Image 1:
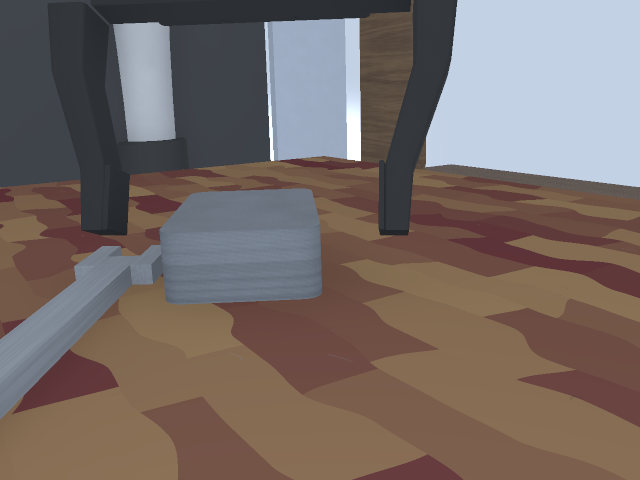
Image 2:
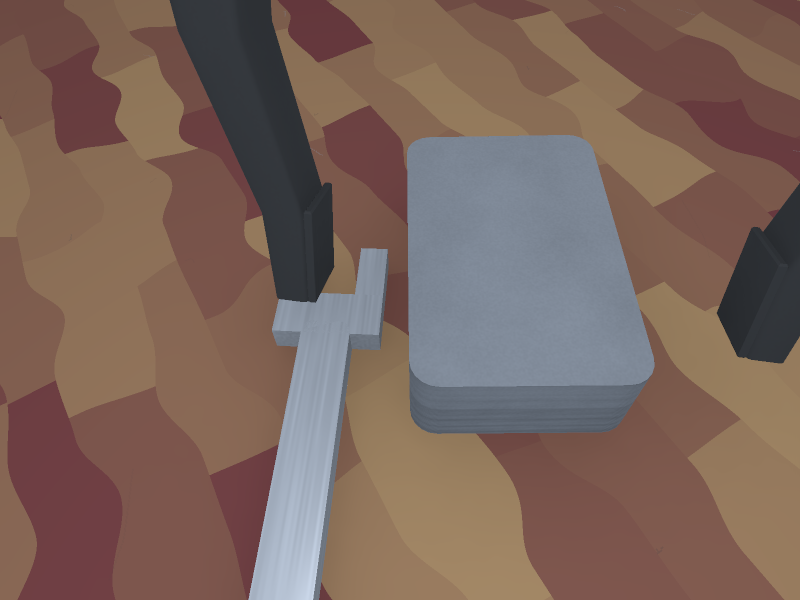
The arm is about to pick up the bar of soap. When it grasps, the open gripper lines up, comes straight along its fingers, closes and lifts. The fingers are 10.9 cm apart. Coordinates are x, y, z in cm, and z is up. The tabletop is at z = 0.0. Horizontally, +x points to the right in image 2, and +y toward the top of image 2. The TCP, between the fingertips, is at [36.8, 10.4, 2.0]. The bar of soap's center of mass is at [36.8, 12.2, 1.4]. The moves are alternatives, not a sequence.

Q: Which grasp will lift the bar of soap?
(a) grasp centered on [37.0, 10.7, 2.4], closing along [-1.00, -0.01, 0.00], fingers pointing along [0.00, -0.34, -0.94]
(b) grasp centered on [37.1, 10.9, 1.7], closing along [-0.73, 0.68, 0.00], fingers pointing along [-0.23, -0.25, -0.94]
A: (a)
